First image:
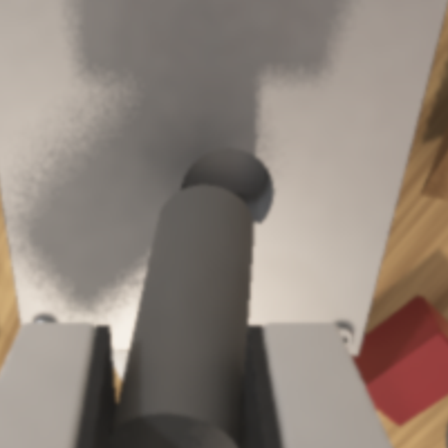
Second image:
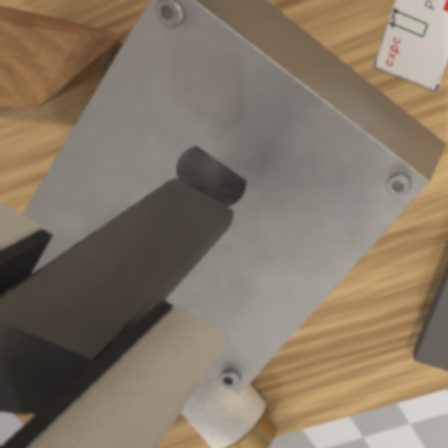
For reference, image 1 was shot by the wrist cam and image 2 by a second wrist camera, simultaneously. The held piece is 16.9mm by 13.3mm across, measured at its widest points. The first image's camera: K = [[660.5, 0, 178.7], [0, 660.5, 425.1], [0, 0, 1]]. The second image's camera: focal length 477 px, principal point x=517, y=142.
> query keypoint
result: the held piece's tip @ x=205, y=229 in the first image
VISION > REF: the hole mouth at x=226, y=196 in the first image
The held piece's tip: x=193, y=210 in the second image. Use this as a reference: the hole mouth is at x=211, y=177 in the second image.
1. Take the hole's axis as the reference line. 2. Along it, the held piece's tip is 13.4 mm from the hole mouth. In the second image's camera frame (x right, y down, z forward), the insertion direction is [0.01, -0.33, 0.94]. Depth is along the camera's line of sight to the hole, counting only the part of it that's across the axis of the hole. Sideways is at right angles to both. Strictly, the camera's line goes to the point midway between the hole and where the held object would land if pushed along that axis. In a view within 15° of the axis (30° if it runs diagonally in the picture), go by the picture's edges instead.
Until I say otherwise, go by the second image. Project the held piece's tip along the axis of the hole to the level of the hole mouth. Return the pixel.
x=227, y=186
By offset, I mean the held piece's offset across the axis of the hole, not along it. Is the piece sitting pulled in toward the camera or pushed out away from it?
Pulled in toward the camera, 1.7 mm.
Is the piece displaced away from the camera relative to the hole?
No
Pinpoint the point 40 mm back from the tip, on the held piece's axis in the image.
x=70, y=318
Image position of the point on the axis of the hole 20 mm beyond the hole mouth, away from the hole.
x=154, y=213
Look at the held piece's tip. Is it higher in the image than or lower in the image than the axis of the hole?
lower
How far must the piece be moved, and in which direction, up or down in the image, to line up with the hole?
4.1 mm up
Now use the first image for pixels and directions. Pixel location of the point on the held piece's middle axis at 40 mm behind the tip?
x=181, y=401
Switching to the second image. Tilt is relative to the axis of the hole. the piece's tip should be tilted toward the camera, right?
yes
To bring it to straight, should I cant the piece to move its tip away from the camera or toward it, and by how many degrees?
Tip toward the camera, 10°
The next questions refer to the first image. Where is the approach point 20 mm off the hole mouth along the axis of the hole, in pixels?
x=233, y=245
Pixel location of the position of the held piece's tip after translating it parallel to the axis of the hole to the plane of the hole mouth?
x=203, y=198
